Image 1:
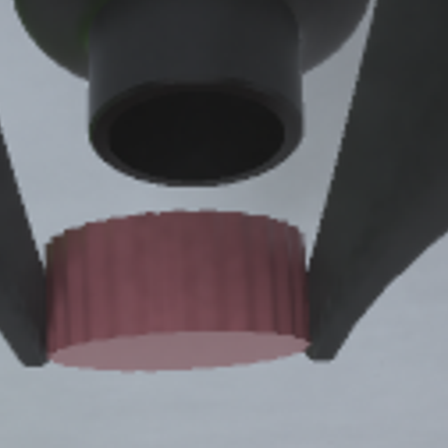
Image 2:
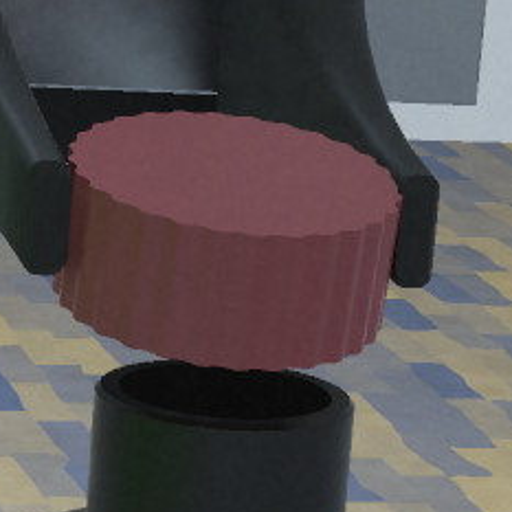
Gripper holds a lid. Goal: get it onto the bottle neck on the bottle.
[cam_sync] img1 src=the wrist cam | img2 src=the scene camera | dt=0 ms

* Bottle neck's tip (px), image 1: (196, 139)
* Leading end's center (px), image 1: (174, 246)
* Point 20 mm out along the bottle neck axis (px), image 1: (199, 270)
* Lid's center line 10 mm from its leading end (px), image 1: (177, 313)
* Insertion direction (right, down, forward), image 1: [-0.02, -0.96, 0.27]
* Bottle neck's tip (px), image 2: (225, 390)
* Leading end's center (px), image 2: (216, 301)
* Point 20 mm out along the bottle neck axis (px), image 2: (238, 224)
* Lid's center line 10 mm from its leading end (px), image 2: (228, 220)
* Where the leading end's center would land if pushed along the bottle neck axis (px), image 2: (208, 408)
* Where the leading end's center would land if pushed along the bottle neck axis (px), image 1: (172, 168)

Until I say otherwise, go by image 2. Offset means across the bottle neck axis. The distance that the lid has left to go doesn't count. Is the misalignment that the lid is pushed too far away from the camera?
No

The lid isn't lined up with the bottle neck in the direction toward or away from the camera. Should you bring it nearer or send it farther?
Farther

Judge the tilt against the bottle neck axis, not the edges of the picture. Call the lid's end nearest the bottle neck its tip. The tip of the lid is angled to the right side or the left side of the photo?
It is angled to the left side.

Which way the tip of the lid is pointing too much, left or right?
It points too much to the left.

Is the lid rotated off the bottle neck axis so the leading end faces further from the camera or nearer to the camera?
Further

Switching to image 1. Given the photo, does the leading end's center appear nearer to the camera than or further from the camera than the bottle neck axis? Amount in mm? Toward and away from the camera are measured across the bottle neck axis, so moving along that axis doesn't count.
8.4 mm further

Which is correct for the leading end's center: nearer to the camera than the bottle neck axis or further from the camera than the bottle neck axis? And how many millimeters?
8.4 mm further
